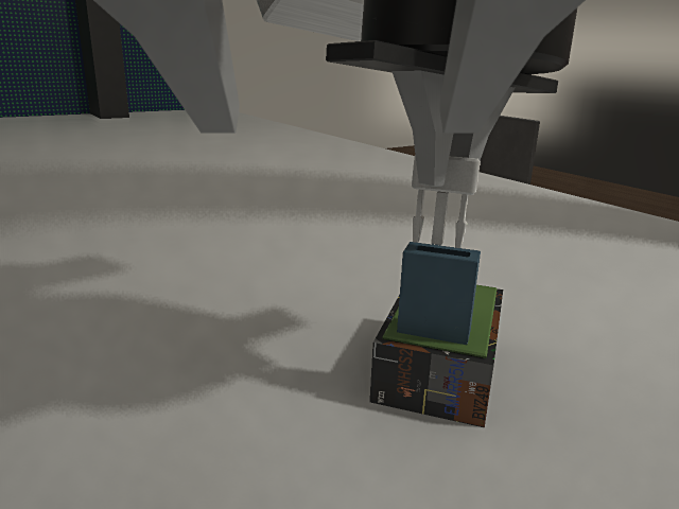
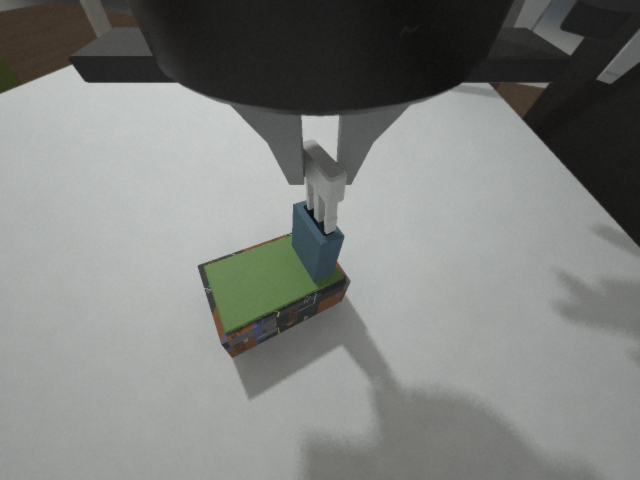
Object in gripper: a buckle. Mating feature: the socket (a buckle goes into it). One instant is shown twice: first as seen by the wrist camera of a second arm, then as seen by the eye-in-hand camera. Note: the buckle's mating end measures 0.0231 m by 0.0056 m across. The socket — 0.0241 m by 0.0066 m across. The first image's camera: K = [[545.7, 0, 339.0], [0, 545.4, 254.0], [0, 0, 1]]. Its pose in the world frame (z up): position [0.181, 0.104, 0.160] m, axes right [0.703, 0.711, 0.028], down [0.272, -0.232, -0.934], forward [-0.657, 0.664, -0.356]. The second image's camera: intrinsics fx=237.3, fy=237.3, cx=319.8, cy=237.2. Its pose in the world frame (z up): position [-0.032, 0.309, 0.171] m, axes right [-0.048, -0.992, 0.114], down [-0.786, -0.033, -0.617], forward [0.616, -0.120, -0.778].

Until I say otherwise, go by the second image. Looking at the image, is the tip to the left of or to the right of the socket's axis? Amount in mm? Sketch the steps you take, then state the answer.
Tip at [320, 218], socket at [318, 219]
Gap along the axis ≈ 3.0 mm
Pushed straight in, it lands at [320, 222]
Its miss has a component of 2.8 px to the right
Scale that way ≈ 1.86 px/mm
Offset = 2.8 / 1.86 = 1.5 mm
Final answer: right, 1.5 mm
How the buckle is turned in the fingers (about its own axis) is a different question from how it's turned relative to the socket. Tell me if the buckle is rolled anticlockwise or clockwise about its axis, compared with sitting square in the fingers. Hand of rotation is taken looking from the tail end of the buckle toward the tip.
anticlockwise
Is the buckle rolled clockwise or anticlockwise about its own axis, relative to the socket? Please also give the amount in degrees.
0 degrees
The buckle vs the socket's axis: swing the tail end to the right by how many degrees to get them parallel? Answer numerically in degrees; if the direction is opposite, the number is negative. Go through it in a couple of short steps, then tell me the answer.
Tip at [320, 218]
30 mm back along its center line: [321, 172]
If it were straight, that would be at [329, 170]
The difference has a component of 7.5 px to the left
At about 2.35 px/mm, that's 7.5 / 2.35 = 3.2 mm
Its tail end leans asin(3.2 / 30) = 6° that way, so its tip points to the right
Final answer: +6
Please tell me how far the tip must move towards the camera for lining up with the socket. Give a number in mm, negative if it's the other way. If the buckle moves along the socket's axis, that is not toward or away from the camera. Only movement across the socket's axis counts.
-2.0
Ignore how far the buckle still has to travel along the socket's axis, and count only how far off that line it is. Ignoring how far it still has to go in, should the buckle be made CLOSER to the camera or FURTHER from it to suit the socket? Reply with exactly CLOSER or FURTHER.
FURTHER
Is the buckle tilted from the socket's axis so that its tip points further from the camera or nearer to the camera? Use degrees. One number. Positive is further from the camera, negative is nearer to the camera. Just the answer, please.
+4
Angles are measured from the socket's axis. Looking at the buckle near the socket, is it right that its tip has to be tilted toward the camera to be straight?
Yes
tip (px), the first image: [437, 243]
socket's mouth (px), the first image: [442, 251]
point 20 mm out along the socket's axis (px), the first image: [446, 206]
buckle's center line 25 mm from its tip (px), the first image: [443, 186]
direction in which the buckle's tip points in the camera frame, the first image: [-0.07, 0.97, 0.24]
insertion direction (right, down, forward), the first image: [-0.03, 0.93, 0.36]
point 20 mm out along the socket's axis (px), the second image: [322, 190]
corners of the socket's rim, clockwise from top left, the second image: [302, 206], [312, 203], [334, 232], [323, 236]
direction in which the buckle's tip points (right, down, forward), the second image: [0.00, 0.57, 0.82]
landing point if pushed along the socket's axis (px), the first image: [436, 250]
